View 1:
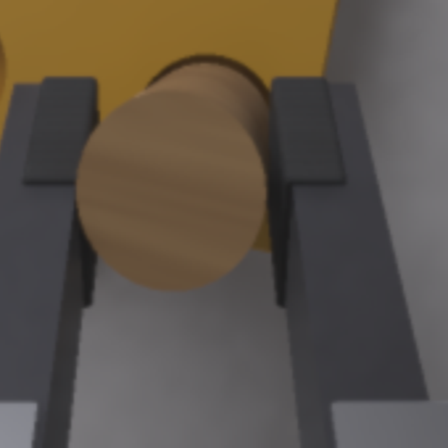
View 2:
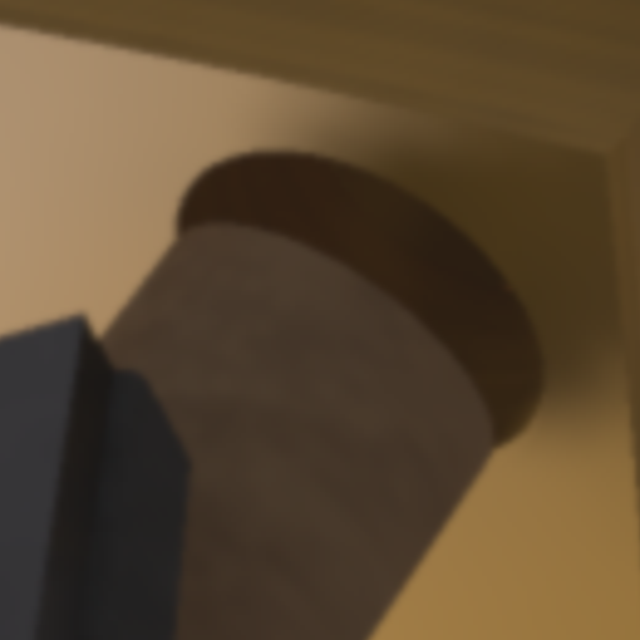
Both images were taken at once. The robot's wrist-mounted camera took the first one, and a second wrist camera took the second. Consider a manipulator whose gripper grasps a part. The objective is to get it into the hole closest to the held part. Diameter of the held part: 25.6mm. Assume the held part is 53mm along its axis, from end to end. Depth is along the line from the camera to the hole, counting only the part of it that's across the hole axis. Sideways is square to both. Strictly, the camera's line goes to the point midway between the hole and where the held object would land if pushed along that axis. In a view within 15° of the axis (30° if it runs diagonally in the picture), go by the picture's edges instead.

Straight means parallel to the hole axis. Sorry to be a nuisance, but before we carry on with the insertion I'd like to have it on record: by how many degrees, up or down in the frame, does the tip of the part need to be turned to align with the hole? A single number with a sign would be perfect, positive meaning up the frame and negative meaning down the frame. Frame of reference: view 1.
+7°
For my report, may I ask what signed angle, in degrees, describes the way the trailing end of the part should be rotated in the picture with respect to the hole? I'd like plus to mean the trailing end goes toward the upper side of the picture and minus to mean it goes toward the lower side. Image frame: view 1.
-7°
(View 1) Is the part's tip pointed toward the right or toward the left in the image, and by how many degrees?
Toward the right, 6°
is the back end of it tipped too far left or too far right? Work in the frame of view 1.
left
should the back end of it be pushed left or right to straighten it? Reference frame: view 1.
right
